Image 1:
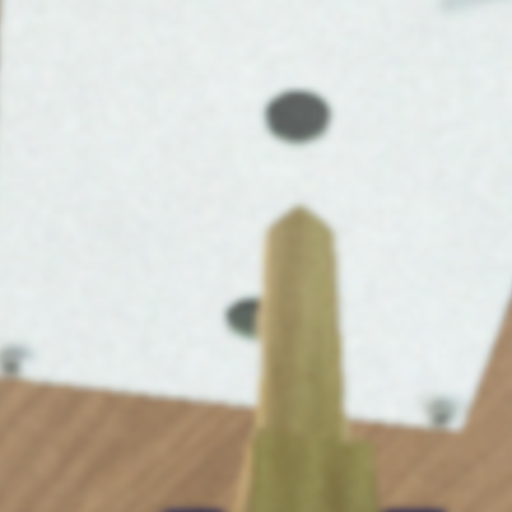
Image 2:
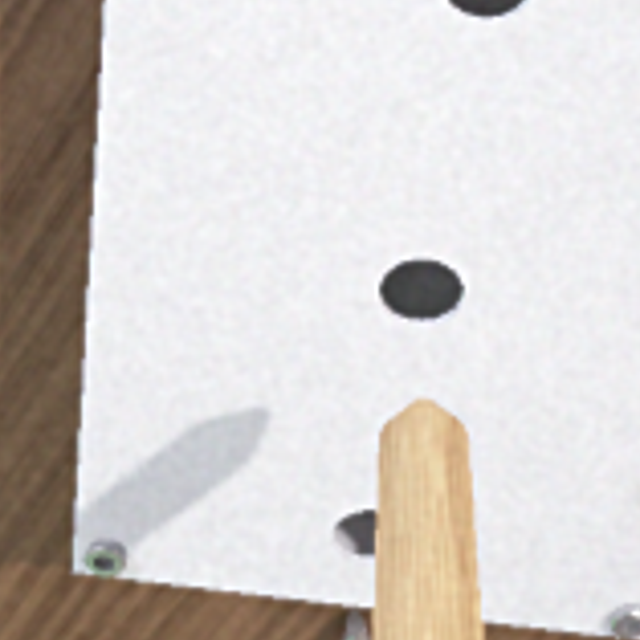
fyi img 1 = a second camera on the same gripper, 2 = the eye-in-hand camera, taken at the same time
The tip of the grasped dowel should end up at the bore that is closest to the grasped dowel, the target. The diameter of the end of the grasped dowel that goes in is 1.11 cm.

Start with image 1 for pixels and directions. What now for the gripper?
It's lined up and straight, so guide it straight in.

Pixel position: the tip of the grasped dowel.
(299, 209)

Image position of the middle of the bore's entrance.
(298, 117)

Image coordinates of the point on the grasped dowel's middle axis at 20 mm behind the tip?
(300, 312)

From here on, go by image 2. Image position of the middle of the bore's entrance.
(421, 294)

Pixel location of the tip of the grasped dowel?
(423, 405)

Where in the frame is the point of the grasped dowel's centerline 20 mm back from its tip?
(425, 526)

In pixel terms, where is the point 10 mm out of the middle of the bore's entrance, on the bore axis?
(422, 338)

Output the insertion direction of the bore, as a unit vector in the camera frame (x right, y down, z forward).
[0.00, -0.46, 0.89]

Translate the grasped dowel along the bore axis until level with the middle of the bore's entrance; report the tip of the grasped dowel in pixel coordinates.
(421, 295)

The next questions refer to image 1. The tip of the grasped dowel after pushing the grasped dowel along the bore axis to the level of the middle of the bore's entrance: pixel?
(298, 116)
